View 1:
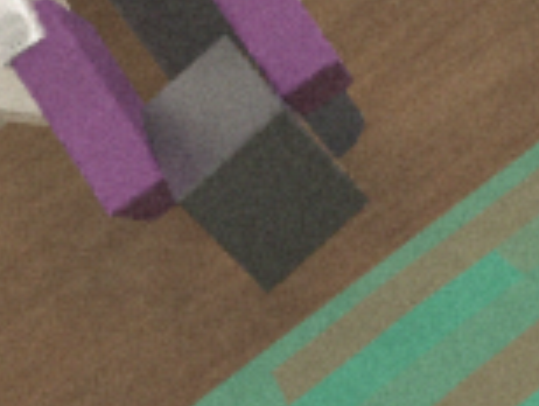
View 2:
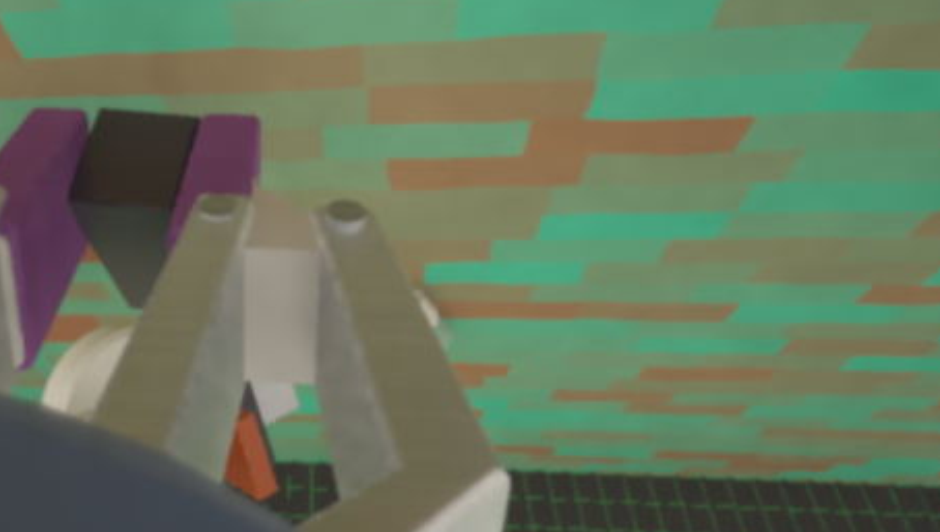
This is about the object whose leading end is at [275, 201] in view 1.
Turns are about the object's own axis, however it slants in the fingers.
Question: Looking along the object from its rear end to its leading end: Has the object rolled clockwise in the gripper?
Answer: yes

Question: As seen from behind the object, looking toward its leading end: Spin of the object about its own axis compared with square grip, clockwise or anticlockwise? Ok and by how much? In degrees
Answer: clockwise, 6°

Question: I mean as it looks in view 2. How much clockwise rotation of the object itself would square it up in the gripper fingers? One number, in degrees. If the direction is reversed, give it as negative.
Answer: -6

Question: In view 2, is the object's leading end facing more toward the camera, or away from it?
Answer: away

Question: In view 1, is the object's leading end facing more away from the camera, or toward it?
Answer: toward

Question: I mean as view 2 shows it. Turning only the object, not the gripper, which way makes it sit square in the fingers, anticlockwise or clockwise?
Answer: anticlockwise
